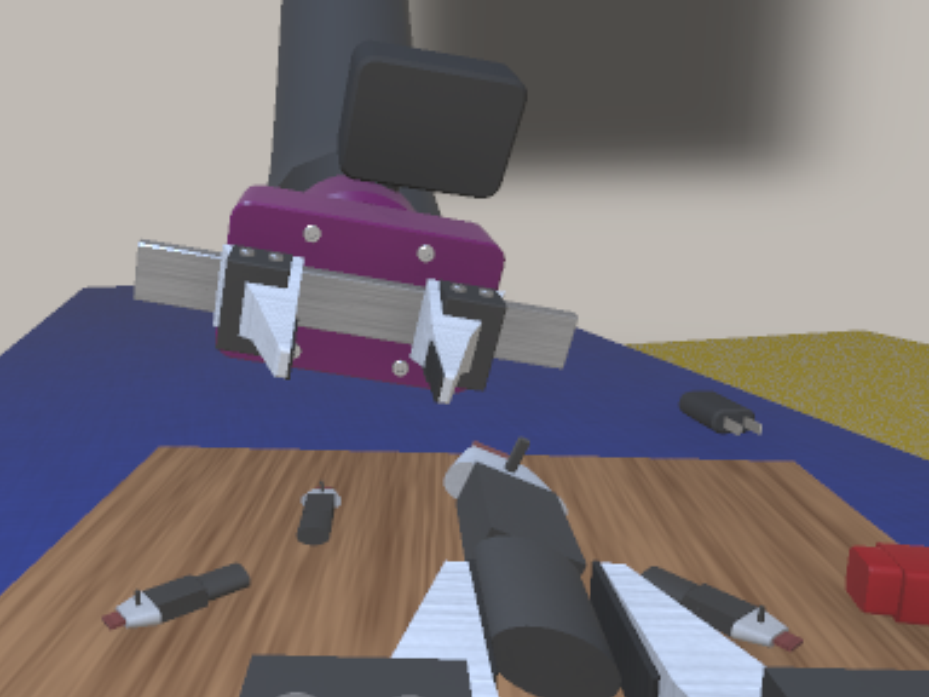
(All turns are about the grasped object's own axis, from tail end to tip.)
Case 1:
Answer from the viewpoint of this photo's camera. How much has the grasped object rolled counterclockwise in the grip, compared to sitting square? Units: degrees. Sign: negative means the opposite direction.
-23

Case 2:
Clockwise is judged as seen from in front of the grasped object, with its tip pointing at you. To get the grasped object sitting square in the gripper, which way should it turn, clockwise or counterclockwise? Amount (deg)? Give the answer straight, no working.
clockwise, 23 degrees

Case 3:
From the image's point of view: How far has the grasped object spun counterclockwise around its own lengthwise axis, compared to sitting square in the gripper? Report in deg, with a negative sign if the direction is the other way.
-23

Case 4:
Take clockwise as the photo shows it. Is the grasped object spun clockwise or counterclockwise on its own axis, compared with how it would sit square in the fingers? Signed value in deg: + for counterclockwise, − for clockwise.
-23
